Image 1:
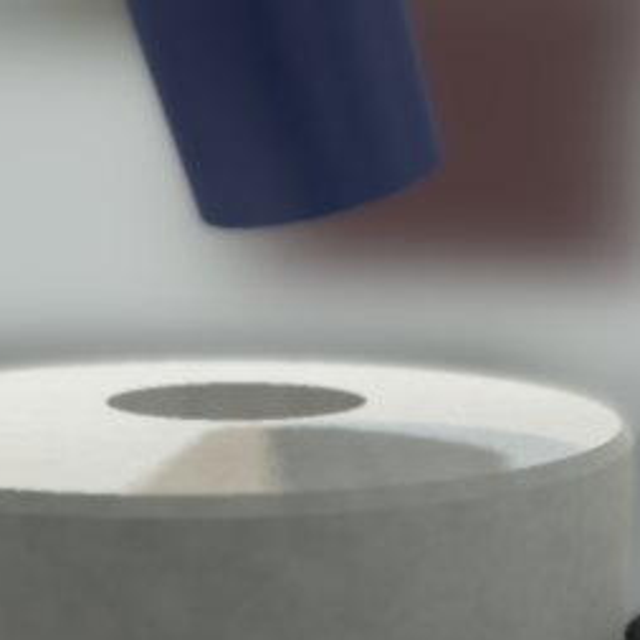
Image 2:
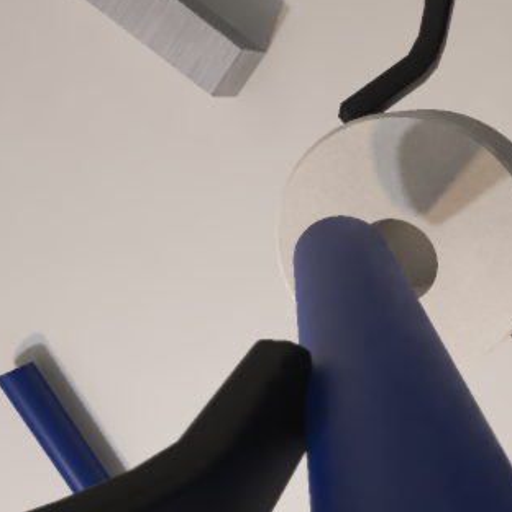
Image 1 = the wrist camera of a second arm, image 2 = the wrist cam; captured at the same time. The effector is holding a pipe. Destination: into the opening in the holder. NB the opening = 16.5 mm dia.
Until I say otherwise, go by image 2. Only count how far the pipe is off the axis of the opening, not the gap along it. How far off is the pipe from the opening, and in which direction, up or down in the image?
2.8 mm up
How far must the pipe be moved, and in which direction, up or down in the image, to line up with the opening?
2.8 mm down
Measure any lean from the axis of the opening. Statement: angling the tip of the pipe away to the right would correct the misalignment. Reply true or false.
true
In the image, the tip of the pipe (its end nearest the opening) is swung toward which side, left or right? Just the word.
left
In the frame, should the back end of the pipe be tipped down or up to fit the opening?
up
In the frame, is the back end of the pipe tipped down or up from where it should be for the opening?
down
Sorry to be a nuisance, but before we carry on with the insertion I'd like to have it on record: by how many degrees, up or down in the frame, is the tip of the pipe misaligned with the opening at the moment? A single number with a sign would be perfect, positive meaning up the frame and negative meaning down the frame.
+2°
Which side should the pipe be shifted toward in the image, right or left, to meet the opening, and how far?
Right, 5.1 mm
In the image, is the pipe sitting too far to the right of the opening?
No
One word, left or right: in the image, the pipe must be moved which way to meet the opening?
right
